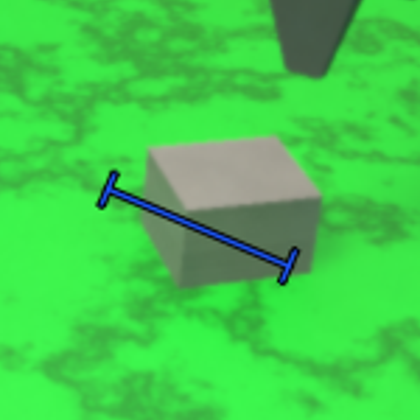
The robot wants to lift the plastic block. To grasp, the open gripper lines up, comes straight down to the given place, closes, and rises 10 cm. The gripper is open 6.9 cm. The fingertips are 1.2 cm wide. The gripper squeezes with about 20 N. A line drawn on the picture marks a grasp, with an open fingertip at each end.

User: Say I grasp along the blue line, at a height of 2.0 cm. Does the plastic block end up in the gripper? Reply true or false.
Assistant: false
